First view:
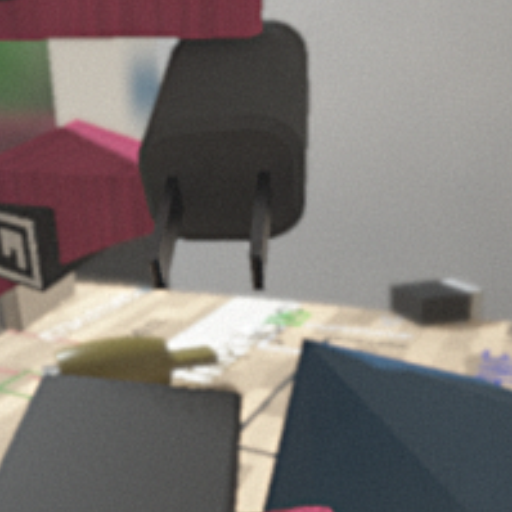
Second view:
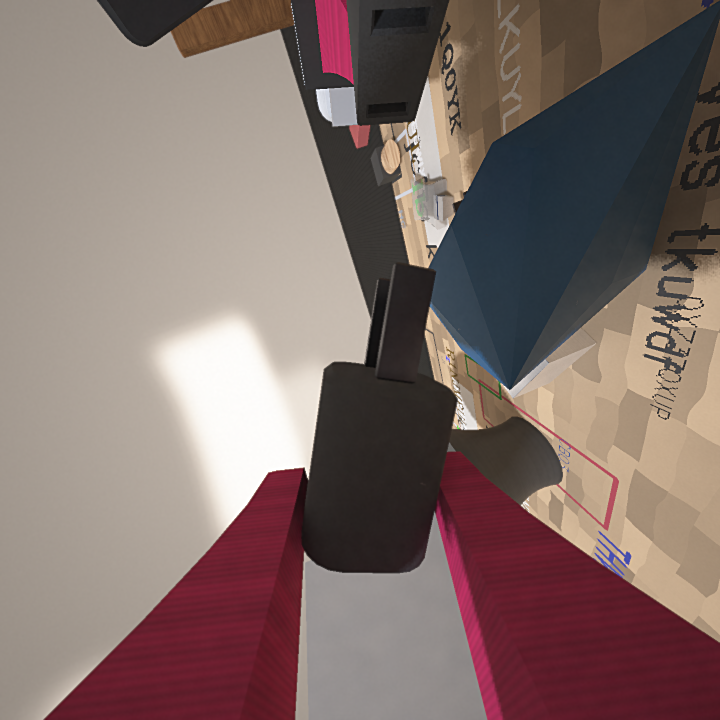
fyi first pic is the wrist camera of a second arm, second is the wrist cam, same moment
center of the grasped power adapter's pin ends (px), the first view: [204, 275]
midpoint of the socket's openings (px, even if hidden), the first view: [139, 426]
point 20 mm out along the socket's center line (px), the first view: [170, 310]
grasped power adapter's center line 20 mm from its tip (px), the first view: [221, 180]
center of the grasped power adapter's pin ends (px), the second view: [402, 274]
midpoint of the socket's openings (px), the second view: [393, 73]
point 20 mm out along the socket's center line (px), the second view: [403, 215]
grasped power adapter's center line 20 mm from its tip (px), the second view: [383, 386]
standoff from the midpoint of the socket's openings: 28 mm
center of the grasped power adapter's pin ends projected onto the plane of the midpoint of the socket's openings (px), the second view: [389, 93]
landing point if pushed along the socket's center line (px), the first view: [174, 428]
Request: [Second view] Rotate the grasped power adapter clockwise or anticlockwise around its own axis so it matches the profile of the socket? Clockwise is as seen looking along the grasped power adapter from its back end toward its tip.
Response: anticlockwise
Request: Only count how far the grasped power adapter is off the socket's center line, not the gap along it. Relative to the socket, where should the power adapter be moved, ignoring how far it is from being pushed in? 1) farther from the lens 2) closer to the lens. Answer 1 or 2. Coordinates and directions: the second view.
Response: 2
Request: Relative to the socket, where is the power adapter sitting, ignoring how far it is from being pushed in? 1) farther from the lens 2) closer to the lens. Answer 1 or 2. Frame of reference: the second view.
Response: 1
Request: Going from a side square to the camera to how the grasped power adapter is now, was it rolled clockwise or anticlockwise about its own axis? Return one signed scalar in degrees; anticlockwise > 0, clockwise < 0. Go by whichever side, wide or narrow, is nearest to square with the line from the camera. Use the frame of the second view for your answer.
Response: -14
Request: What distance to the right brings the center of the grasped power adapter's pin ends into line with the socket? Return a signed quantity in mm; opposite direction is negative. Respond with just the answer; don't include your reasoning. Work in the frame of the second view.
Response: 1
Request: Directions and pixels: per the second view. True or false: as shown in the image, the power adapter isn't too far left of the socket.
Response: False
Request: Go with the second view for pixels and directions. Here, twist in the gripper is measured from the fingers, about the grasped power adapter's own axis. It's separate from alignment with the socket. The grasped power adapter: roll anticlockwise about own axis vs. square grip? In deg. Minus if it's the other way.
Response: -5
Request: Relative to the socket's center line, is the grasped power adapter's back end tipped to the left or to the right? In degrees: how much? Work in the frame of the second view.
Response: 14° left
